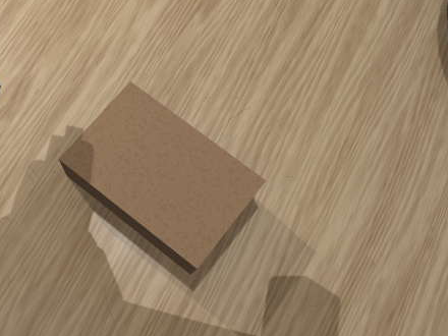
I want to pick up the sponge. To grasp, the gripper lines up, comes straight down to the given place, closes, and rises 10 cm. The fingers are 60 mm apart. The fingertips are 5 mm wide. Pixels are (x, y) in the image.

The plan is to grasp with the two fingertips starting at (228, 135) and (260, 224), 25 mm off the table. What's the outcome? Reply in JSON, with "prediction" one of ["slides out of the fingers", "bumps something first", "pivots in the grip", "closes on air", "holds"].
{"prediction": "slides out of the fingers"}
